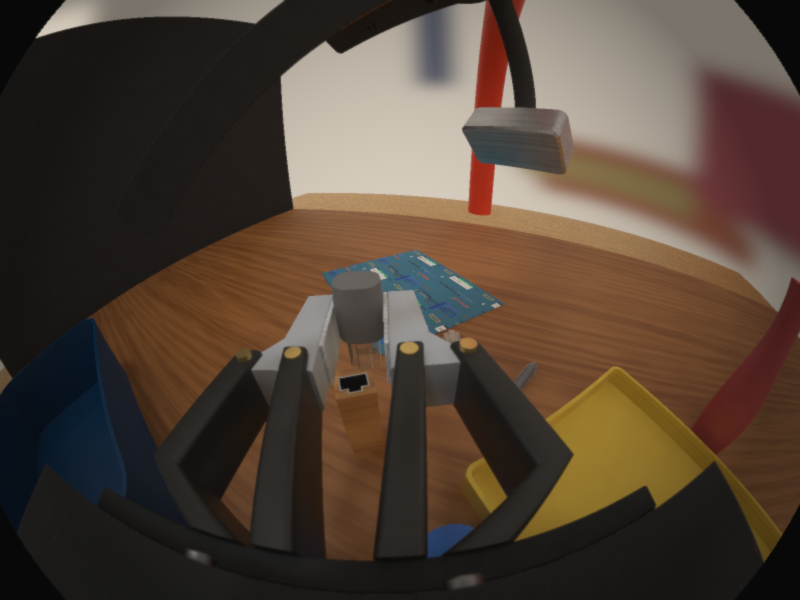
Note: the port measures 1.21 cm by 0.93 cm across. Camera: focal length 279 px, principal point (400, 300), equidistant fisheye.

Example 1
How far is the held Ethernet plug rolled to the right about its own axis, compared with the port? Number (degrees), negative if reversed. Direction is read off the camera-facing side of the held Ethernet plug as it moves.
-11.8

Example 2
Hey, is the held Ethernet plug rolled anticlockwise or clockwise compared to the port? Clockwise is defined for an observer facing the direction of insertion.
clockwise

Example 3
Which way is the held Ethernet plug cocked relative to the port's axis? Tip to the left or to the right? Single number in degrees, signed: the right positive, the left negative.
0.3
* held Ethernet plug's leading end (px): (366, 360)
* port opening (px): (353, 381)
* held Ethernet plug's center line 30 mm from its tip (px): (358, 299)
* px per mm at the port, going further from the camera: 1.7
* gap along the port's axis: 12.8 mm
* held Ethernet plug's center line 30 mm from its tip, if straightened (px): (358, 297)
